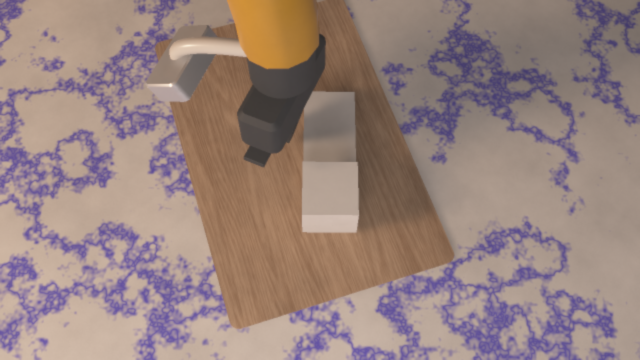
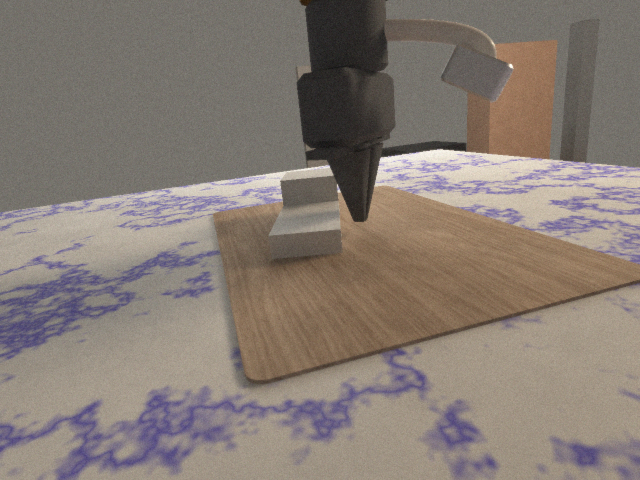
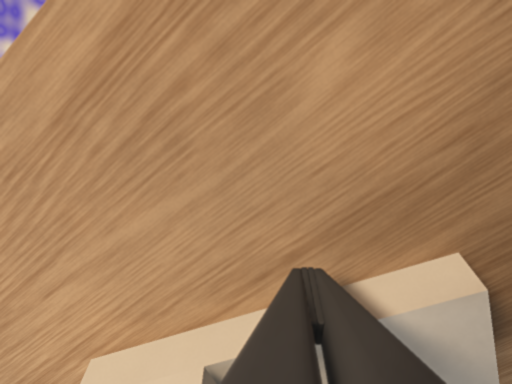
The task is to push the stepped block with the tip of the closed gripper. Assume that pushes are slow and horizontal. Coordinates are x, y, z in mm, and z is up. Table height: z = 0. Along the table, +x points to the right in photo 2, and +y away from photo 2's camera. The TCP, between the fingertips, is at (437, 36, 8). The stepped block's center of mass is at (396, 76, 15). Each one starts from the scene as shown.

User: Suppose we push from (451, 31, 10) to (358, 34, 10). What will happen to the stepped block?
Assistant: It slides, and turns clockwise by about 45° (seen from above).

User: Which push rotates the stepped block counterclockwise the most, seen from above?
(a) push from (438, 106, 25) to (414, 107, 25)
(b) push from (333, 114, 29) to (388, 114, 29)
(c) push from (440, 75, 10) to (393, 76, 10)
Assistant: (a)

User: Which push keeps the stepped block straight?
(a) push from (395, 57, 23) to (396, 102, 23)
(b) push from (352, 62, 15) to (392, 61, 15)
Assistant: (a)

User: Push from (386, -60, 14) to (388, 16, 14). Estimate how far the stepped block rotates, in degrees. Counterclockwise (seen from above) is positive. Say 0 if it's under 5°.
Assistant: 0

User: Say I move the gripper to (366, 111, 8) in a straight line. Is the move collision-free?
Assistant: No
